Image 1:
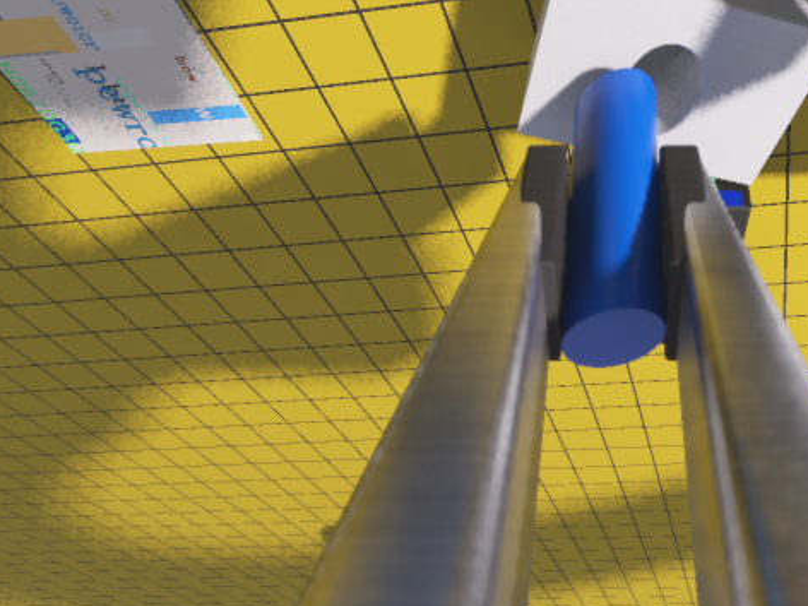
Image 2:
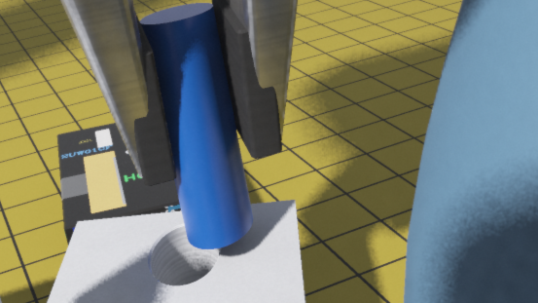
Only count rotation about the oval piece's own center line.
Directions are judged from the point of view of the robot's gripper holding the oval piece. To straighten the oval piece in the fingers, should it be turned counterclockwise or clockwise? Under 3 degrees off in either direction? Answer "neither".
counterclockwise
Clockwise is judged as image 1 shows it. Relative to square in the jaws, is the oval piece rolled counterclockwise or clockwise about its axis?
clockwise
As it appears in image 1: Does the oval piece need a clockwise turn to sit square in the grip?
no
